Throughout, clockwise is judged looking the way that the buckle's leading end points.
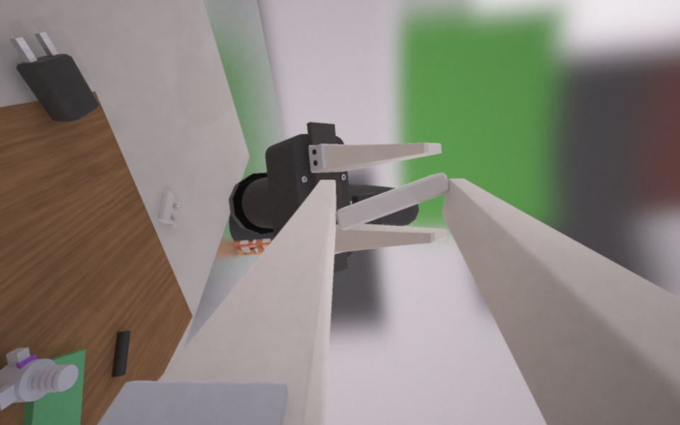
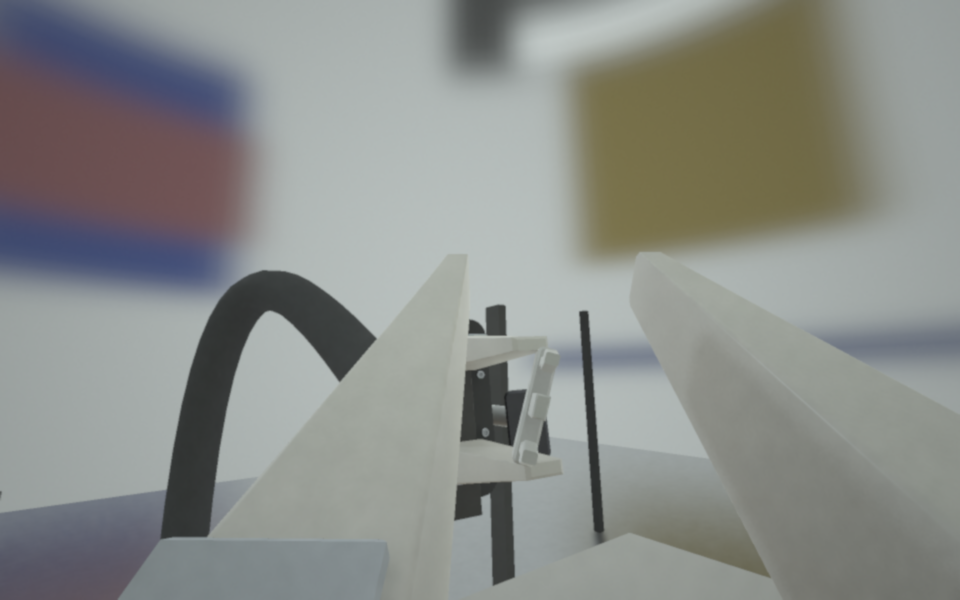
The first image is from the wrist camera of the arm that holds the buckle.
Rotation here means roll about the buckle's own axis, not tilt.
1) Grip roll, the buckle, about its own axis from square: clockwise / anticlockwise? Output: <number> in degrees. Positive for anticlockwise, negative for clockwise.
19.8
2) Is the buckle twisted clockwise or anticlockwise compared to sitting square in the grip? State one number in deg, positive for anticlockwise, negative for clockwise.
19.8
